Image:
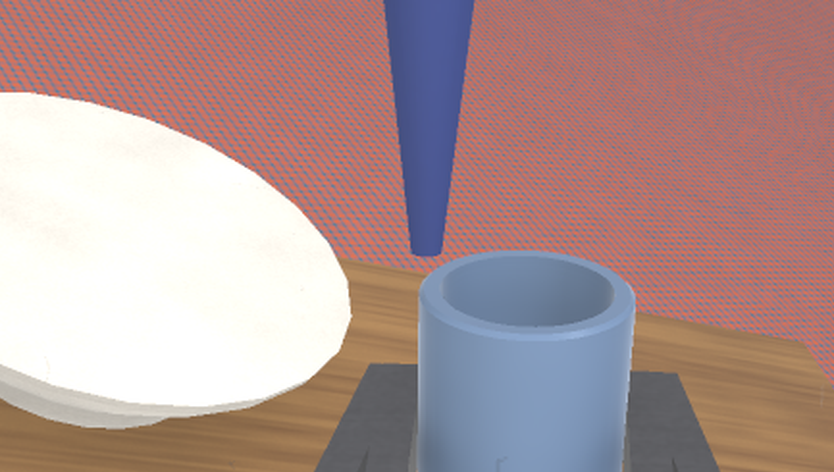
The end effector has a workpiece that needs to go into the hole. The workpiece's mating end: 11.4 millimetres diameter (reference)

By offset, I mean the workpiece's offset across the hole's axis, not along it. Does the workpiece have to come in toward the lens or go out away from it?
out
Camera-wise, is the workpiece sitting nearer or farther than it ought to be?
nearer
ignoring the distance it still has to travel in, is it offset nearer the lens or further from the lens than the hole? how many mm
nearer the lens, 9.3 mm
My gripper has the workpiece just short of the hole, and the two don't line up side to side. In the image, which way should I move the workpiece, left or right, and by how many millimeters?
Right, 7.9 mm
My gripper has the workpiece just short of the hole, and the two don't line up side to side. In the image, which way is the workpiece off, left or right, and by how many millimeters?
Left, 7.9 mm
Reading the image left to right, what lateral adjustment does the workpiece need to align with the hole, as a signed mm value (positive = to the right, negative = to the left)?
+7.9 mm
